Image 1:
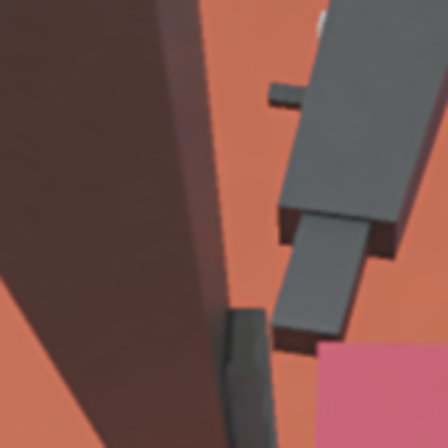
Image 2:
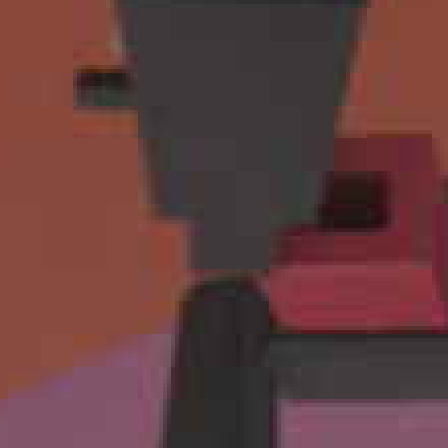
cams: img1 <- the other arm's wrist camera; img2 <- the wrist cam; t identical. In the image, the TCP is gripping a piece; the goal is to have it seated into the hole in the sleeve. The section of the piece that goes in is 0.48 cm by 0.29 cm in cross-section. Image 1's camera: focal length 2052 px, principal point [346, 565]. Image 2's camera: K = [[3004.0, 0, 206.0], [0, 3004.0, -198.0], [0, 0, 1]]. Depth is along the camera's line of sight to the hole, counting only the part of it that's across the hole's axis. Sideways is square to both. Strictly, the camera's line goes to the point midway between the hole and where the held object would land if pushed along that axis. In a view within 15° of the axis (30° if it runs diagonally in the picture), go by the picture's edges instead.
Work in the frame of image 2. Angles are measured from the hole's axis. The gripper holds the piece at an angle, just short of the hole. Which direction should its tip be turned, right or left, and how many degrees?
Right, 9 degrees
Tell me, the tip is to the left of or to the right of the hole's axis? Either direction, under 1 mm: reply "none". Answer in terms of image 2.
left
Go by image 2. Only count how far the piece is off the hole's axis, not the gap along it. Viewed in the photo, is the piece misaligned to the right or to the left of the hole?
Left
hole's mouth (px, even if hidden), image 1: [393, 379]
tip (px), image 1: [304, 342]
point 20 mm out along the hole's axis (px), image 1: [397, 175]
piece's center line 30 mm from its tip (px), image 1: [387, 59]
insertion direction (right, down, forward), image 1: [-0.03, 0.81, -0.58]
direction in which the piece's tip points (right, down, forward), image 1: [-0.20, 0.78, -0.59]
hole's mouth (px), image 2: [342, 201]
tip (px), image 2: [233, 251]
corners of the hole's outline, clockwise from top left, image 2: [295, 173], [389, 170], [389, 230], [294, 233]
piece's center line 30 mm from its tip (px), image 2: [239, 50]
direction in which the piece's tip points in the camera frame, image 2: [0.00, 0.45, 0.89]
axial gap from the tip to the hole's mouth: 1 mm
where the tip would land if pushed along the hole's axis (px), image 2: [235, 254]
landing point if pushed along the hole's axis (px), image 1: [303, 348]
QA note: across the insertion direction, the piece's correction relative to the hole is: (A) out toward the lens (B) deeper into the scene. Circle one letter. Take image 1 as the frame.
B
